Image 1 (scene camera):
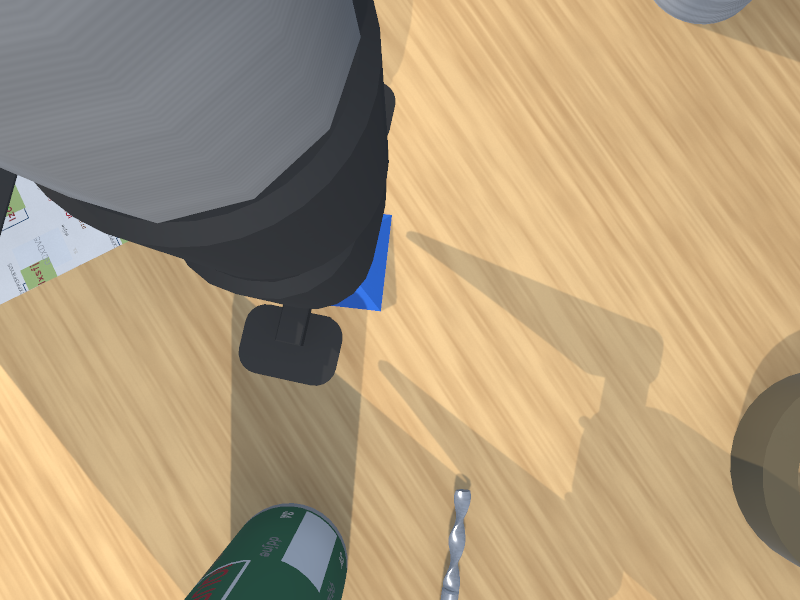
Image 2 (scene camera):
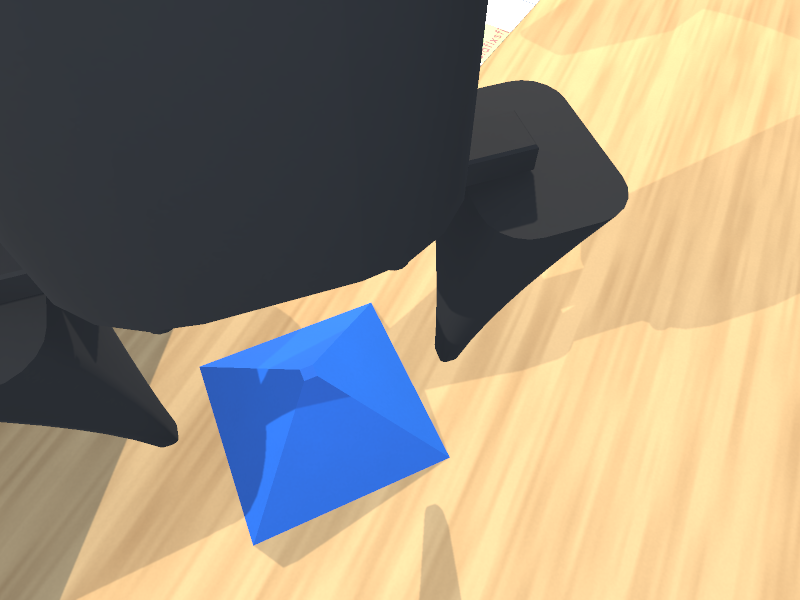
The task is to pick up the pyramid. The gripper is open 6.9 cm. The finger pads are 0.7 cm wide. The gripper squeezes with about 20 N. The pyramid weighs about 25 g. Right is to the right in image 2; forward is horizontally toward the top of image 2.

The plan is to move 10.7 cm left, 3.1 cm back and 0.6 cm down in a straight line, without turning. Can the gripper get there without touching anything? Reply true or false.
false
